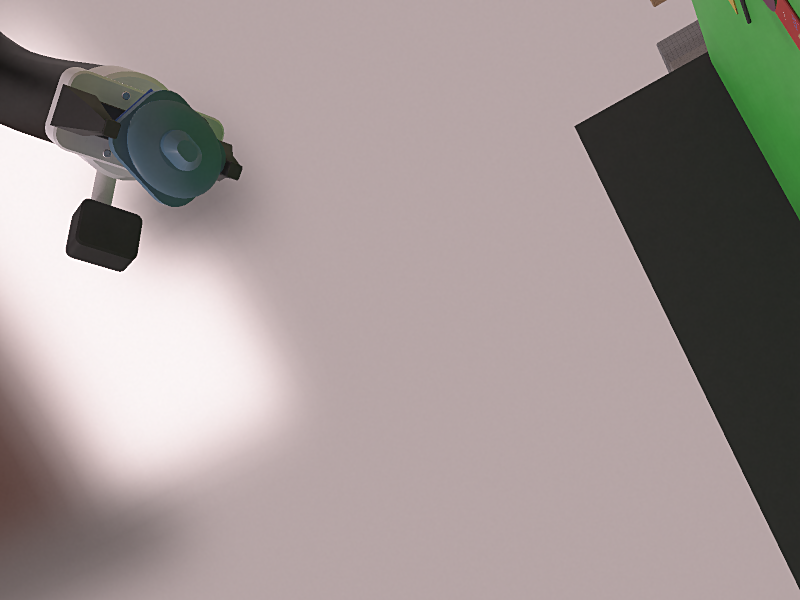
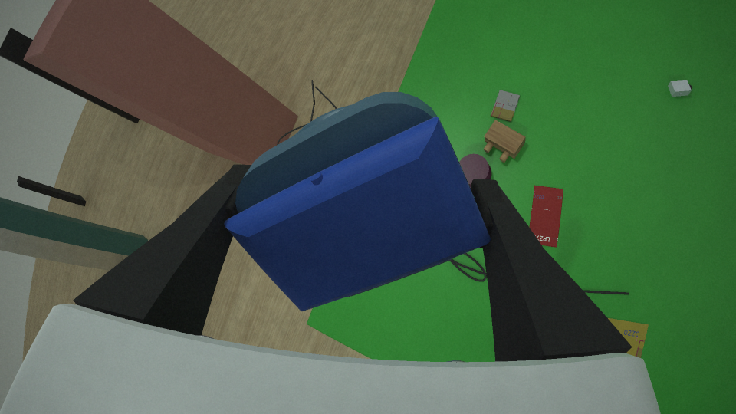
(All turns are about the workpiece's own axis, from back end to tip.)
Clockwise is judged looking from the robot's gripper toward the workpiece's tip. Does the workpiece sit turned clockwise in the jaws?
no
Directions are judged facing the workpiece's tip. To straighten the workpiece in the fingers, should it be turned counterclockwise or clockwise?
counterclockwise
